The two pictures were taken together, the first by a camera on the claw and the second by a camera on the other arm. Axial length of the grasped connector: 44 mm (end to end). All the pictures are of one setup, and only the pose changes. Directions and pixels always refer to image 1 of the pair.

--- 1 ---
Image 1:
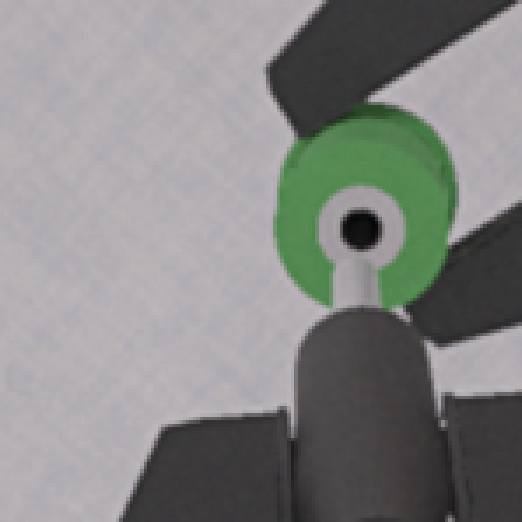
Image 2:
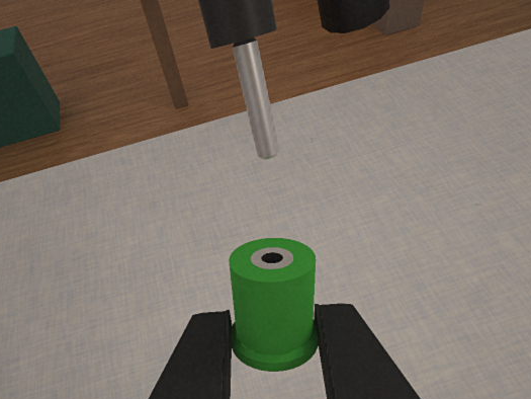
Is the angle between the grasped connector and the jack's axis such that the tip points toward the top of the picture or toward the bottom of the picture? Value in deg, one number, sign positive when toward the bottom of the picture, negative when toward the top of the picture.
-10
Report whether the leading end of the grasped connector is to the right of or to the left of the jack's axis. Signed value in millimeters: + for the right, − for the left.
0.2
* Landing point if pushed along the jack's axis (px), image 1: x=363, y=228

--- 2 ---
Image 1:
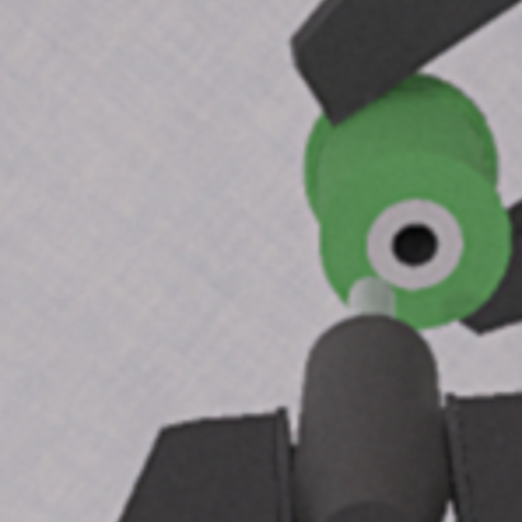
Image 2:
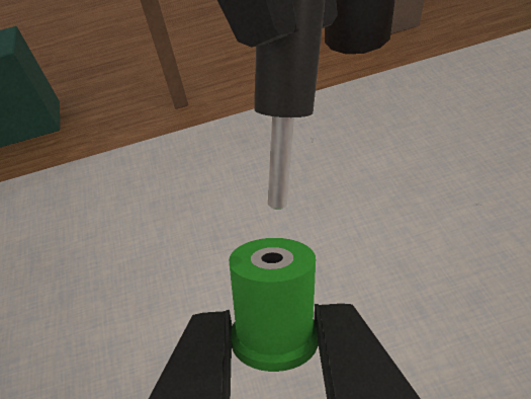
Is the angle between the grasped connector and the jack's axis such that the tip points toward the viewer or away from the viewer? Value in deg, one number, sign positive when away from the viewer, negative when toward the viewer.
4
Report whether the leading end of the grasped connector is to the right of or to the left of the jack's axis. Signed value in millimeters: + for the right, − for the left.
-4.6
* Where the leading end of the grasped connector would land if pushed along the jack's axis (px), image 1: x=367, y=255

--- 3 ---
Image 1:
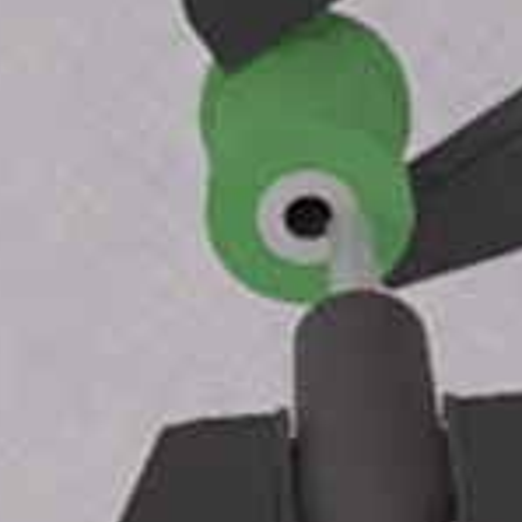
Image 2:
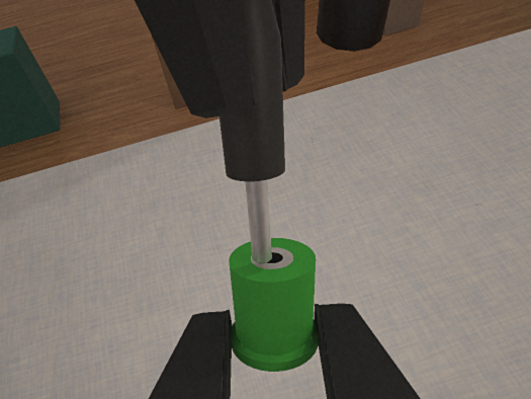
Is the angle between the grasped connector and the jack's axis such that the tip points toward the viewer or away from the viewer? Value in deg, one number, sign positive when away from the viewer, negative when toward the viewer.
-2
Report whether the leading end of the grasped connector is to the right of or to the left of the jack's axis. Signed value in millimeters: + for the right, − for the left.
3.5
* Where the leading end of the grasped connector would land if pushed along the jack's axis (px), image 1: x=349, y=219

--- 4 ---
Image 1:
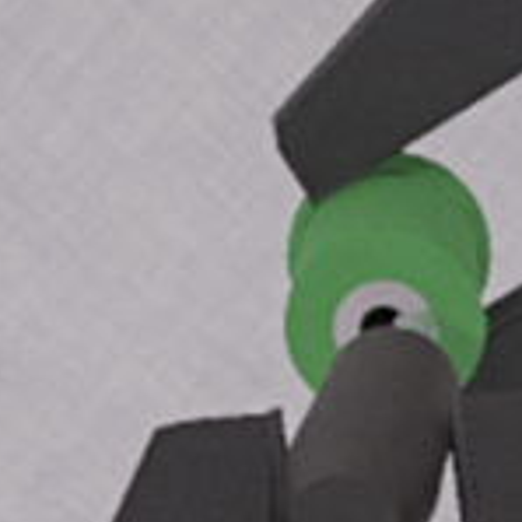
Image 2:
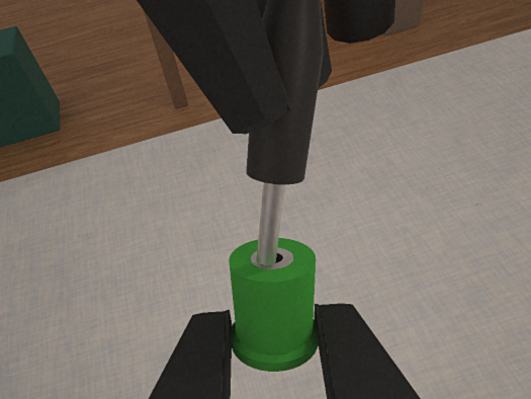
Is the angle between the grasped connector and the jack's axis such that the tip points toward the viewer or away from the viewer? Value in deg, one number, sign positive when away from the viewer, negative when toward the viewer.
5
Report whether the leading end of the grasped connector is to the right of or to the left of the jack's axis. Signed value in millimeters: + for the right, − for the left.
2.9
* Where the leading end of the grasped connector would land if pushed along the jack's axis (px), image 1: x=416, y=327

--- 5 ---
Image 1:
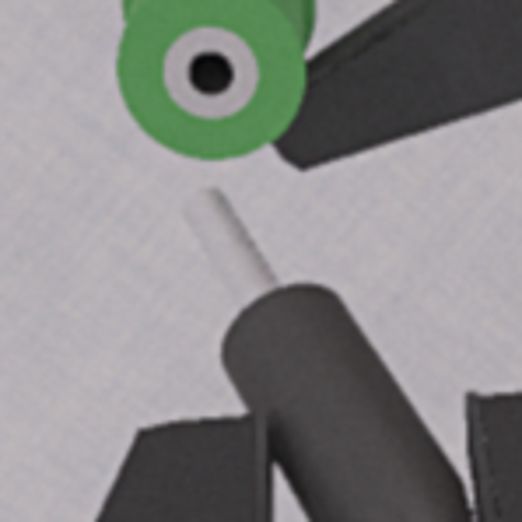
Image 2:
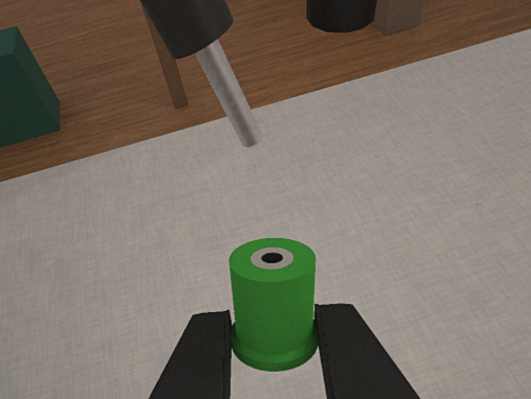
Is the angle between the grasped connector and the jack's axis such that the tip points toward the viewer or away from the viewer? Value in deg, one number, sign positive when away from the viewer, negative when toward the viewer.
-9
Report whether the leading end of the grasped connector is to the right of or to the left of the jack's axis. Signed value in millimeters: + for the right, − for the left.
0.7
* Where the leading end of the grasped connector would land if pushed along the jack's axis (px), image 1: x=214, y=102
